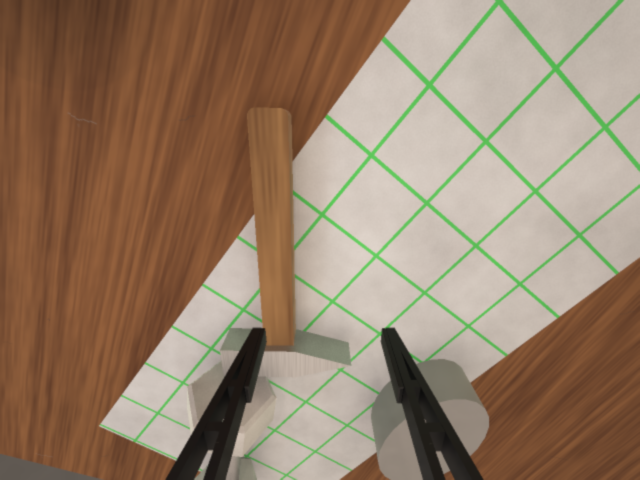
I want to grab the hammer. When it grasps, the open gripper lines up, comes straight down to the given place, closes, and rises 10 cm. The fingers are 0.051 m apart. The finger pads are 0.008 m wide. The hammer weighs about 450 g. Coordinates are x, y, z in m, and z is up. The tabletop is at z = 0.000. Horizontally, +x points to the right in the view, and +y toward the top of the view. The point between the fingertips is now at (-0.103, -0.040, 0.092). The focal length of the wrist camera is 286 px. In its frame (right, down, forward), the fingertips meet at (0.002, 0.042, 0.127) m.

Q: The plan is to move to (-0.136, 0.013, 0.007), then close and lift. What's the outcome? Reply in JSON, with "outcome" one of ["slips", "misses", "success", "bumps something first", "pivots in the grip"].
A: {"outcome": "pivots in the grip"}

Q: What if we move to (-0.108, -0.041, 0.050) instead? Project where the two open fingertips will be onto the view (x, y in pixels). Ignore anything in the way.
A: (270, 286) and (358, 286)

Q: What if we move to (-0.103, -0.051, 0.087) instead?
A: (269, 344) and (377, 344)

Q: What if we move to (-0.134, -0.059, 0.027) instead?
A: (240, 291) and (315, 291)

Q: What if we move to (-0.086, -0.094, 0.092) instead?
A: (307, 417) and (406, 418)

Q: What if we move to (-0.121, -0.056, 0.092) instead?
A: (230, 361) and (339, 361)

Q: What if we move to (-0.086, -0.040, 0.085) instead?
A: (306, 325) and (415, 325)

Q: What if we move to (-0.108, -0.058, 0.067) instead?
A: (268, 328) and (361, 329)

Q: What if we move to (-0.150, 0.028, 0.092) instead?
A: (120, 178) and (263, 178)
